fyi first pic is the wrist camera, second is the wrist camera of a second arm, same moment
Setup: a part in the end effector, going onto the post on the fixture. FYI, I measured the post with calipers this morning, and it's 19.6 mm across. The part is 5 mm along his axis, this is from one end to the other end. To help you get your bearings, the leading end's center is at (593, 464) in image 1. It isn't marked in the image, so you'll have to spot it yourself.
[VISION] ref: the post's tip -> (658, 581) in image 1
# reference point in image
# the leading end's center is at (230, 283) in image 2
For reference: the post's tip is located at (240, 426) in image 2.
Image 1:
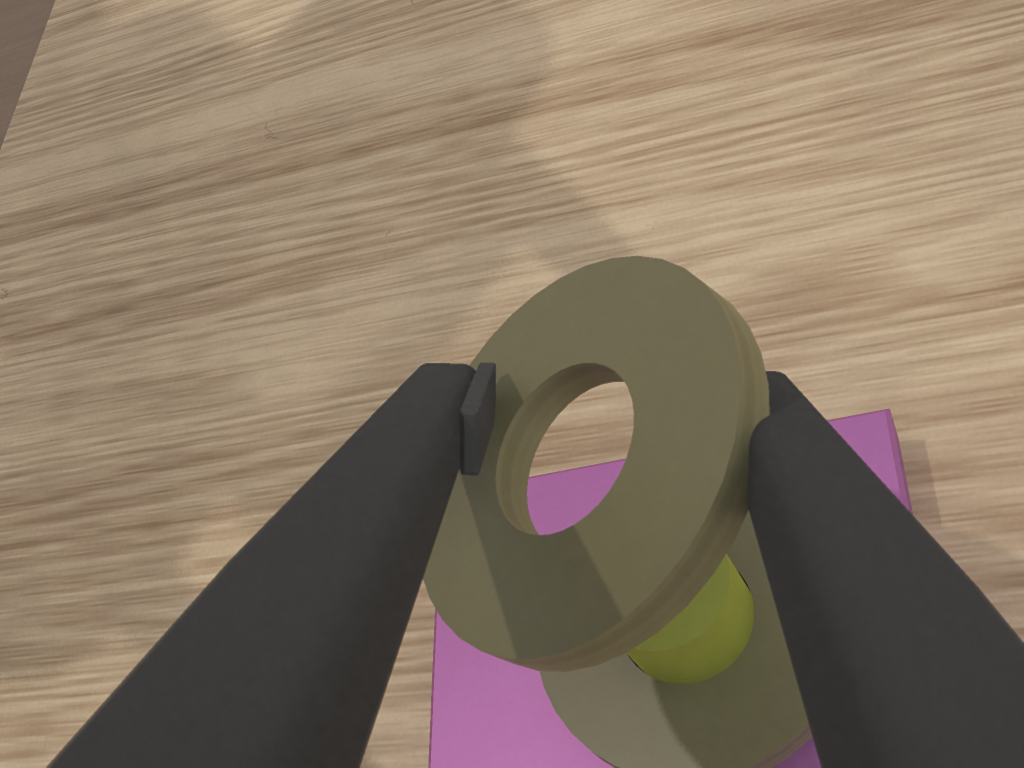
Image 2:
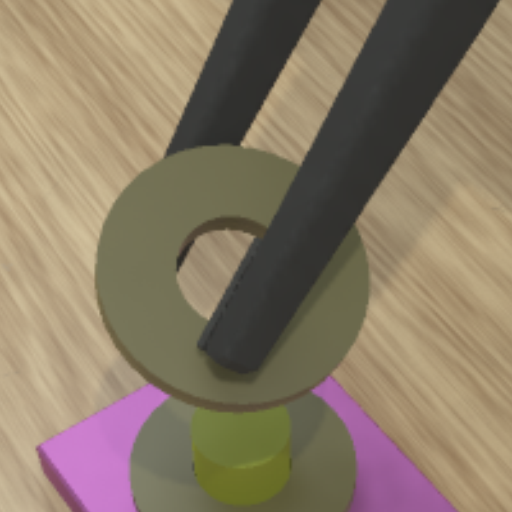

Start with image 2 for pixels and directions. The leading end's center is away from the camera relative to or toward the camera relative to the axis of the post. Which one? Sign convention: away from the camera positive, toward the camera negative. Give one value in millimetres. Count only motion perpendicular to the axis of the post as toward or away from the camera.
3.7
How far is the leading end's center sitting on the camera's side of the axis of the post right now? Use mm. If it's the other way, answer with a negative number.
-3.7
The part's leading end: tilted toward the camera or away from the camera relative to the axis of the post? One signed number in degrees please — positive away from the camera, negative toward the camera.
19
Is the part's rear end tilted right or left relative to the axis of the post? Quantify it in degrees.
Right, 11°
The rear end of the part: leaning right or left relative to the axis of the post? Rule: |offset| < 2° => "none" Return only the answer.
Right
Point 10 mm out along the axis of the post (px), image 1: (636, 552)
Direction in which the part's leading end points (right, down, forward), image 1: [0.69, 0.41, 0.60]
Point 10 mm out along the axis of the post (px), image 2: (238, 395)
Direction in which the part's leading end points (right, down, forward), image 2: [-0.16, 0.22, 0.96]
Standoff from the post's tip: 36.8 mm
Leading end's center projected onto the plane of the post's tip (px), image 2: (237, 411)
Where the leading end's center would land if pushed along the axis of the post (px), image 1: (683, 588)
